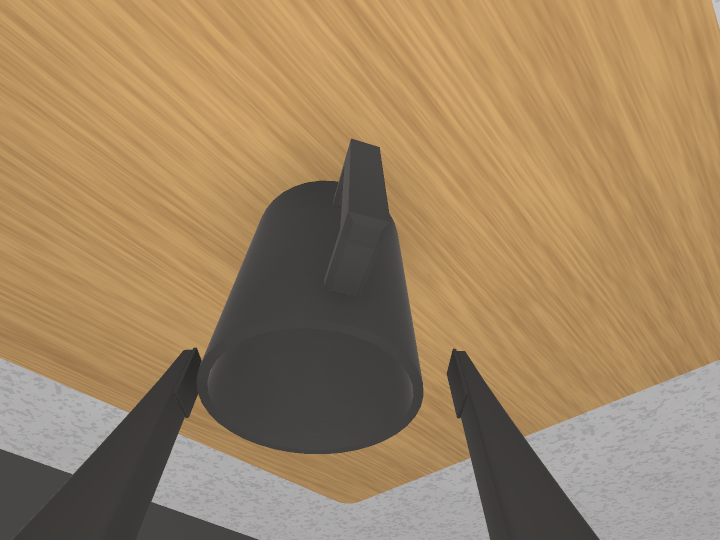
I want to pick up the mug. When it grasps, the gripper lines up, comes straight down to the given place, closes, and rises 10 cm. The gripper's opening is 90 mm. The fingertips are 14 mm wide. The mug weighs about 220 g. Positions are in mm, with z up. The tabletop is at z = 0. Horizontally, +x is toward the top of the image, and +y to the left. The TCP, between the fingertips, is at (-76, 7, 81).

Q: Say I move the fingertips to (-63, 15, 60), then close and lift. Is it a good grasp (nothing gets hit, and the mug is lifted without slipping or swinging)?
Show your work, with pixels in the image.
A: Open fingertips: (192, 295) and (425, 296)
Their height above the table: 60 mm
Way in: clear.
The fingers overlap it by 34 mm from their tips.
Width at the pads: 72 mm
Once gripped, the pads press on it about 20° from head-on.
Weight: about 220 g
Center of mass: (326, 285), 12 mm horizontally from the middle of where it's gripped
The pads can hold that.
Answer: Yes
